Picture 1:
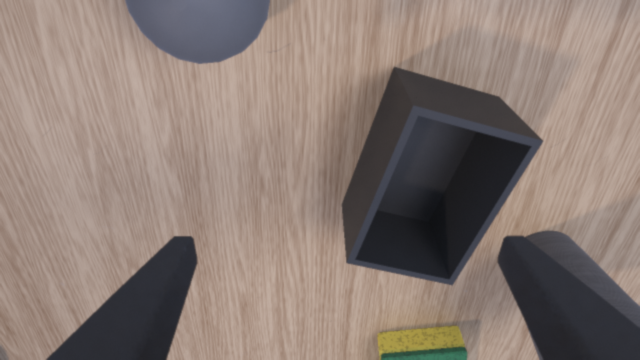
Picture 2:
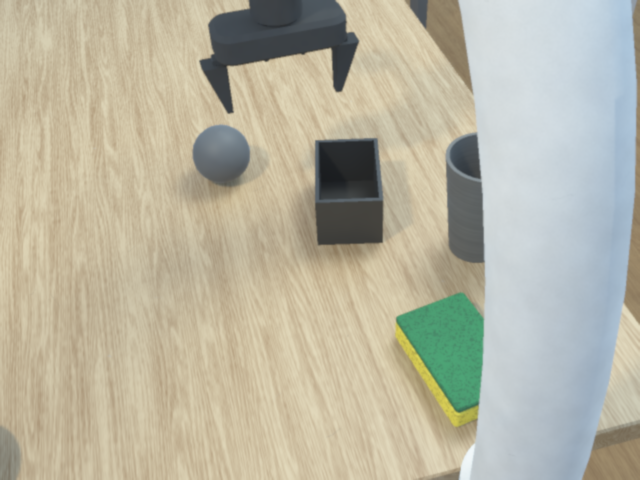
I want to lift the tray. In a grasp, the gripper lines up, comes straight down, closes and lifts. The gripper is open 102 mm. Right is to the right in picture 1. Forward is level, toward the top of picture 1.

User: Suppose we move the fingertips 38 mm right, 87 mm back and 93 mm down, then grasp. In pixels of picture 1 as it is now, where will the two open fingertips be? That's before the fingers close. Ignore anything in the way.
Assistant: (313, 254) and (474, 254)

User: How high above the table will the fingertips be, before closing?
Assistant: 38 mm

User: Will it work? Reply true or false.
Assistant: false

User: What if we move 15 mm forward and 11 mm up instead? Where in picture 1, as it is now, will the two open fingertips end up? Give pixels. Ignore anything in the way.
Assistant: (178, 235) and (525, 235)

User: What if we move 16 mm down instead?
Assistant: (206, 220) and (484, 219)

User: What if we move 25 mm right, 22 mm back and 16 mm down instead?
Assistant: (277, 264) and (536, 263)

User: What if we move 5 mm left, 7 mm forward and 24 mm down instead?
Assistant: (196, 191) and (468, 191)

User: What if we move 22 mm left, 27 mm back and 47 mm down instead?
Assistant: (182, 225) and (402, 225)

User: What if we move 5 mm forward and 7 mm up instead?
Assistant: (187, 251) and (511, 250)

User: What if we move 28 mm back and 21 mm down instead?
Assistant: (218, 265) and (466, 264)
